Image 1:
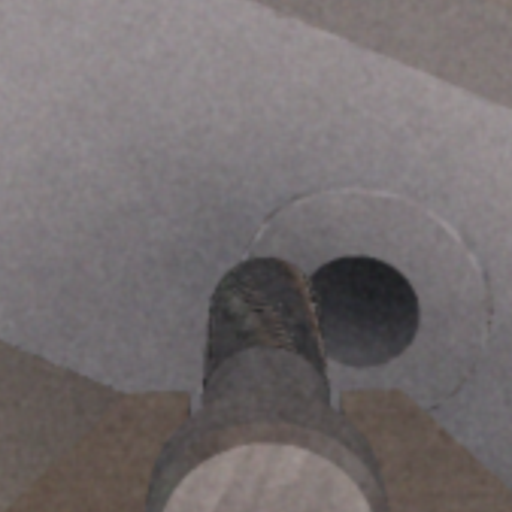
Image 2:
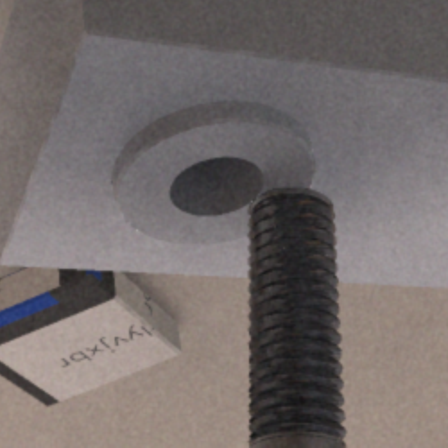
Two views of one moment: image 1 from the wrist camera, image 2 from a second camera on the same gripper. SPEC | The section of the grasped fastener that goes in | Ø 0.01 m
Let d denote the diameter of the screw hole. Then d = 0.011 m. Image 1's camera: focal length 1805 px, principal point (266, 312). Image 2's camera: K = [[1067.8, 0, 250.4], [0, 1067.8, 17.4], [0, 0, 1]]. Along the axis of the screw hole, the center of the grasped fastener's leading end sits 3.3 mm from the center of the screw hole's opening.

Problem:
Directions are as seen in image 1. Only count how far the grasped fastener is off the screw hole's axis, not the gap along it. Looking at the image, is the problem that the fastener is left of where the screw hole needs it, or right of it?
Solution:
It's left of it.
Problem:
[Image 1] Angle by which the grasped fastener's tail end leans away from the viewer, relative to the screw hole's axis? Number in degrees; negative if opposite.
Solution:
-10
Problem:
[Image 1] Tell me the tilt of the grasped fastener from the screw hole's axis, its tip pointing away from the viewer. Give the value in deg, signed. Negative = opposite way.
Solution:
10
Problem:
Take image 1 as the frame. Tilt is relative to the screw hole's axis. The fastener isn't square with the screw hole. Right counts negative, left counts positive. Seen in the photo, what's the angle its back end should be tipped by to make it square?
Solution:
7°
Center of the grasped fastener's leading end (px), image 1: (265, 308)
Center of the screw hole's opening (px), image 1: (359, 312)
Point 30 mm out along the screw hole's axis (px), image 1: (307, 465)
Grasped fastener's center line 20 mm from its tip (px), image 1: (265, 379)
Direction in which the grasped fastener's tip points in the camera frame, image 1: [0.00, -0.28, 0.96]
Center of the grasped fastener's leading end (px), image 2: (291, 206)
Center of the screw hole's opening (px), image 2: (217, 187)
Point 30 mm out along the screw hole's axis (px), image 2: (267, 440)
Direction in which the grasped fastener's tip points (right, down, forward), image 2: [0.00, -0.78, 0.63]
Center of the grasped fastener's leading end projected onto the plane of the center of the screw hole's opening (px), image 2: (285, 183)
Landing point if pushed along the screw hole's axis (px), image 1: (271, 294)
